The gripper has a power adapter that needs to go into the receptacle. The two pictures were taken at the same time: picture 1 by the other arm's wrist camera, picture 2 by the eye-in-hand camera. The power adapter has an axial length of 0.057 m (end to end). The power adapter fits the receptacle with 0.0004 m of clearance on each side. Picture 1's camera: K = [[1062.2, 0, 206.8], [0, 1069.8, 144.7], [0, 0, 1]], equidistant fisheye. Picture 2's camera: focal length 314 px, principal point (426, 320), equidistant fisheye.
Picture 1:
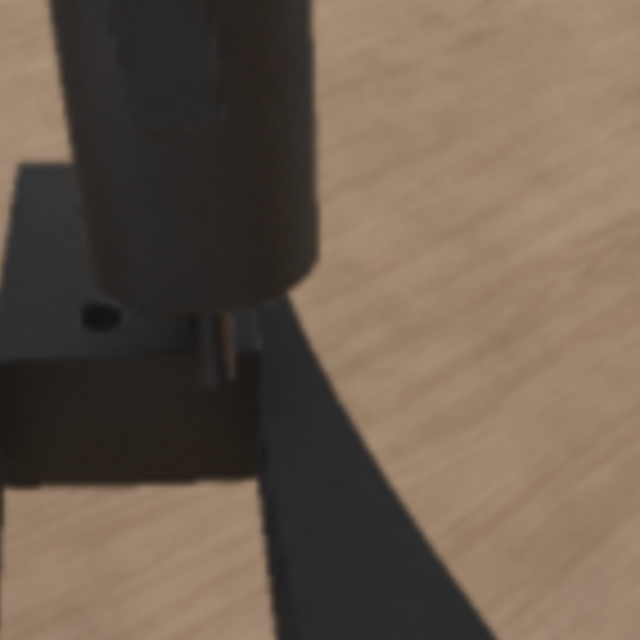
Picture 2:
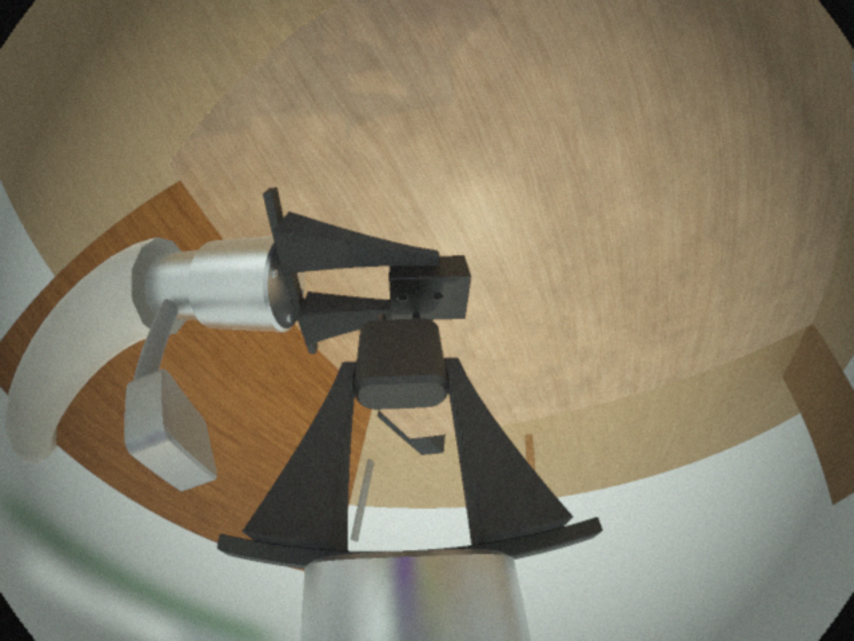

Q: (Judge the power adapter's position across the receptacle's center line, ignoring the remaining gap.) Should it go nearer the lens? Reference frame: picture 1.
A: No

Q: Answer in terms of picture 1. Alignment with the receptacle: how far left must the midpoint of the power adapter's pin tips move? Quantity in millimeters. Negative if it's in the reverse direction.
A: +12.3
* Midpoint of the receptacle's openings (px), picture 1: (102, 266)
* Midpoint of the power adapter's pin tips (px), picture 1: (208, 322)
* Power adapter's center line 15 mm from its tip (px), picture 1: (198, 210)
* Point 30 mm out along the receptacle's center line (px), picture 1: (91, 39)
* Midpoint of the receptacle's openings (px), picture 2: (420, 297)
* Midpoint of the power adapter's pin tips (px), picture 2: (399, 315)
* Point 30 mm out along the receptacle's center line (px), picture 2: (424, 337)
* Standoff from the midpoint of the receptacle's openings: 0.3 mm
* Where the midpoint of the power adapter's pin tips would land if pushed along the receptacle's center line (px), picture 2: (399, 314)
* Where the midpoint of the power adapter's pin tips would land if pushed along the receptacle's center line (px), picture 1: (208, 324)

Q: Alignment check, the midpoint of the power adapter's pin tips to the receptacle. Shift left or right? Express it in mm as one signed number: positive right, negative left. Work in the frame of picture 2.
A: +12.3

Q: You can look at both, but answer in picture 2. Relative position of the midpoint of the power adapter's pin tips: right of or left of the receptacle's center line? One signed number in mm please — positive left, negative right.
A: +12.3
